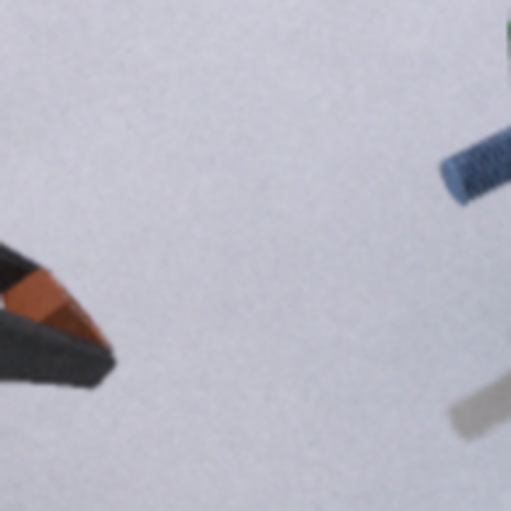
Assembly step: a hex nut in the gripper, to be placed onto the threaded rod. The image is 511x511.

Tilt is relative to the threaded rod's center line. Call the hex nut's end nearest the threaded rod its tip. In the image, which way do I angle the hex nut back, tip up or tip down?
Tip down

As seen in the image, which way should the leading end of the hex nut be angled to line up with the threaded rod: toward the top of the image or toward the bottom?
bottom

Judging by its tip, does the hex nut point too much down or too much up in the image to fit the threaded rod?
up

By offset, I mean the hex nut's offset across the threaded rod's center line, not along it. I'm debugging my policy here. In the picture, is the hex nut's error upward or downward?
Upward

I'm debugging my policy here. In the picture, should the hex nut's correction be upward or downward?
Downward

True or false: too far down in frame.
False
